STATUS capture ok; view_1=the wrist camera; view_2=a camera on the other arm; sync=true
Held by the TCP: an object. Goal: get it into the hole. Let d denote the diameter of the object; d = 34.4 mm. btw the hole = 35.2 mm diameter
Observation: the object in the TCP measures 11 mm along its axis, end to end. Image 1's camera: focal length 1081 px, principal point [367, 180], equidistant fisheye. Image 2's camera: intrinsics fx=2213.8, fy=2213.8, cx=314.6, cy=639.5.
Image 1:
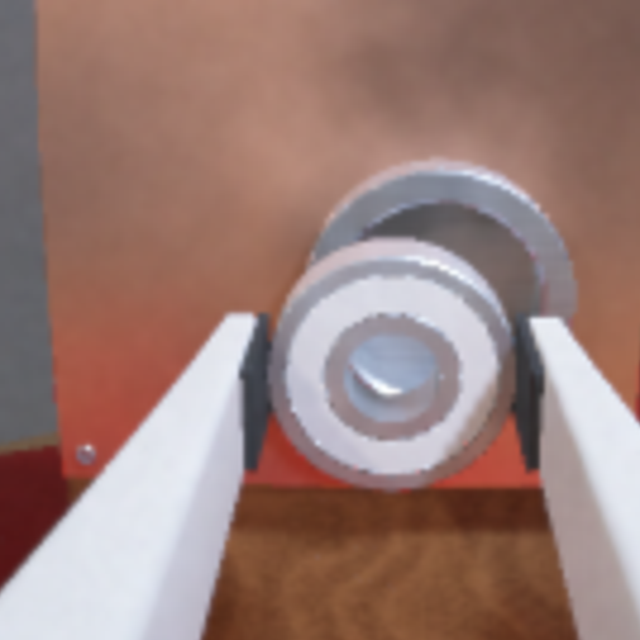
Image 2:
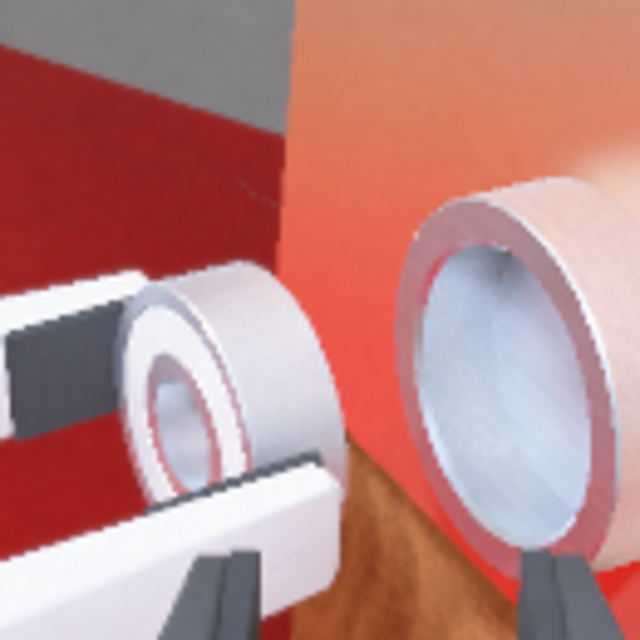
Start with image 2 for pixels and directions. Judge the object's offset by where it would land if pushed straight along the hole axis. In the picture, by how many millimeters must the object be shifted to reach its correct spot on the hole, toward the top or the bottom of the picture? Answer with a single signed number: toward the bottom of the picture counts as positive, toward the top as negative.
+5.1 mm
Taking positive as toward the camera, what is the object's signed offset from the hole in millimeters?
-6.1 mm
